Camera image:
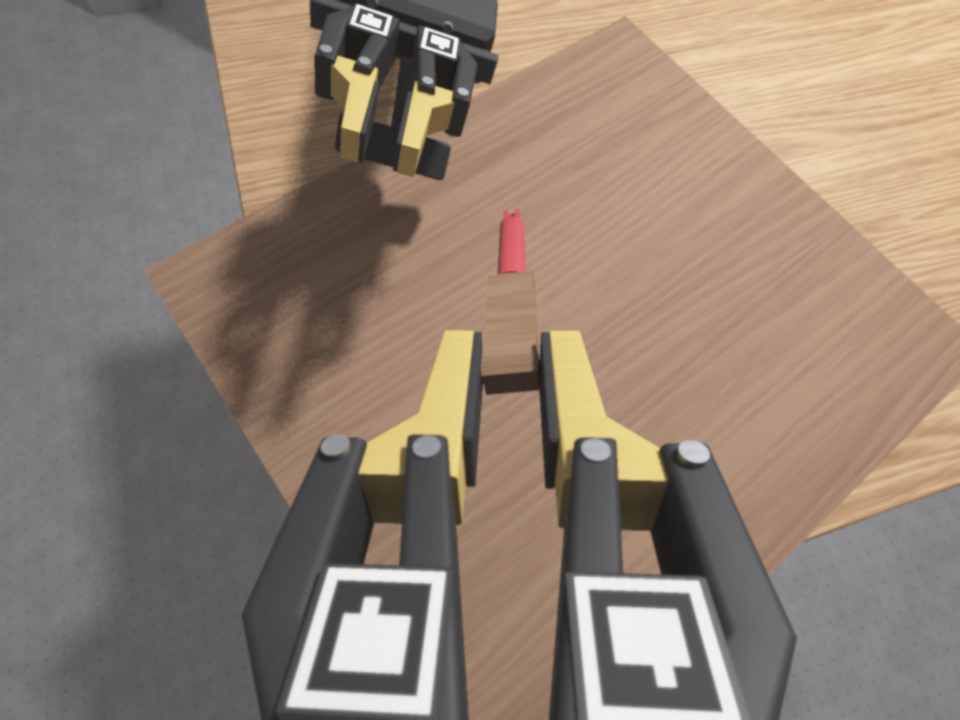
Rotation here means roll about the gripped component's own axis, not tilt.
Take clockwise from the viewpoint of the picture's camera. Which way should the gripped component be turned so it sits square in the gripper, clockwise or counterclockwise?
clockwise
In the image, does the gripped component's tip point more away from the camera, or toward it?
away
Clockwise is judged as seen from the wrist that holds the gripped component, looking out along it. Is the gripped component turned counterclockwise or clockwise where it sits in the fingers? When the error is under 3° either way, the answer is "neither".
counterclockwise
